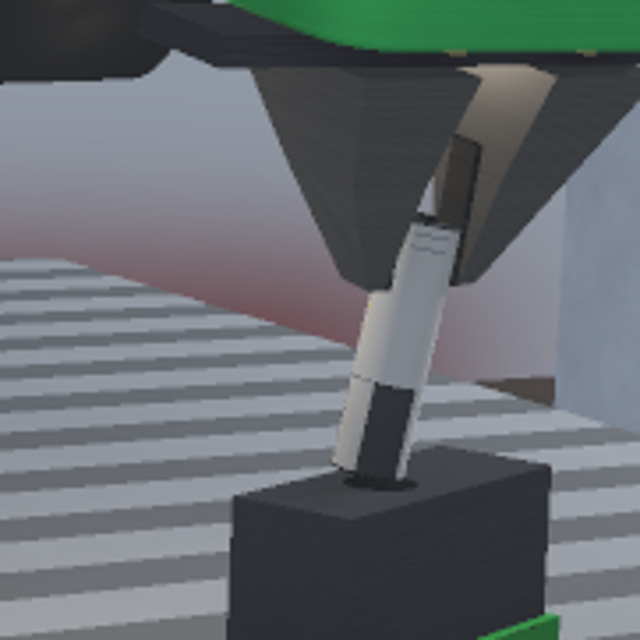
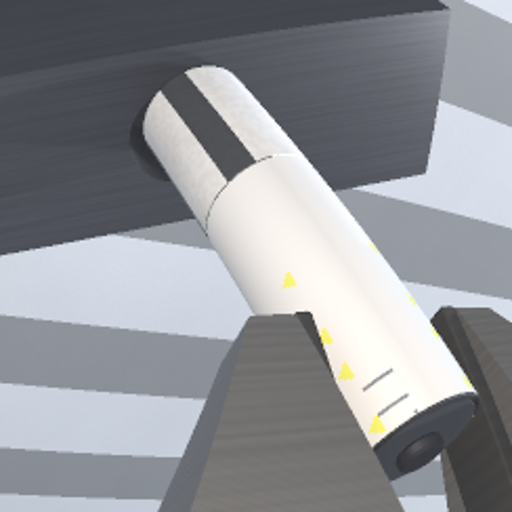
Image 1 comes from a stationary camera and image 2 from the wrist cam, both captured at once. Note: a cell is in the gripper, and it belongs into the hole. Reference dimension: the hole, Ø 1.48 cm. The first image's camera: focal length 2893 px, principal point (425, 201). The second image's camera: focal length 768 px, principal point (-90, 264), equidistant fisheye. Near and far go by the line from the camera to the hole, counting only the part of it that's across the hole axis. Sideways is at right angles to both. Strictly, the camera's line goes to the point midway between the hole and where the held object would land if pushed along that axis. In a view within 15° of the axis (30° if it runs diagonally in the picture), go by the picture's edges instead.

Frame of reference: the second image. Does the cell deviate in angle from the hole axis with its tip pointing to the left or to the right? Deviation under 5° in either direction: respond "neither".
neither
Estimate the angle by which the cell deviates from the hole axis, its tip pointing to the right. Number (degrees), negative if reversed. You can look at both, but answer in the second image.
-4
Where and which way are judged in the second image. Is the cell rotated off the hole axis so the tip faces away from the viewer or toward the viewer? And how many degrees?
10° toward
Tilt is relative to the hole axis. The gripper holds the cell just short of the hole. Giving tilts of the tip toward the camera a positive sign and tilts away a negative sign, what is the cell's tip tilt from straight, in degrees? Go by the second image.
+10°
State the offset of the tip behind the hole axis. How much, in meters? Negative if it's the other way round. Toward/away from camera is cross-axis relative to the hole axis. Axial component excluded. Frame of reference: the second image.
-0.0032
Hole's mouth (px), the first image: (380, 483)
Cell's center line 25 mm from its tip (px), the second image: (293, 249)
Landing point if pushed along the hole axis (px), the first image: (366, 479)
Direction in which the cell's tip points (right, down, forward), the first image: [-0.23, 0.97, 0.06]
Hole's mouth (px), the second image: (183, 134)
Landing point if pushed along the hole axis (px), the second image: (189, 106)
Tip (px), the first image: (366, 472)
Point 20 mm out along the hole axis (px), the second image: (237, 228)
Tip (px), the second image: (192, 111)
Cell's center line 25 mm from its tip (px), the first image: (395, 347)
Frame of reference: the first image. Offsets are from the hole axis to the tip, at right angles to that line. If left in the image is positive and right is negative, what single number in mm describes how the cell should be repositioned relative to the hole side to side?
-2.8 mm
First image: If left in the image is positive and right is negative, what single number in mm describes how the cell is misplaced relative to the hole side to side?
+2.8 mm
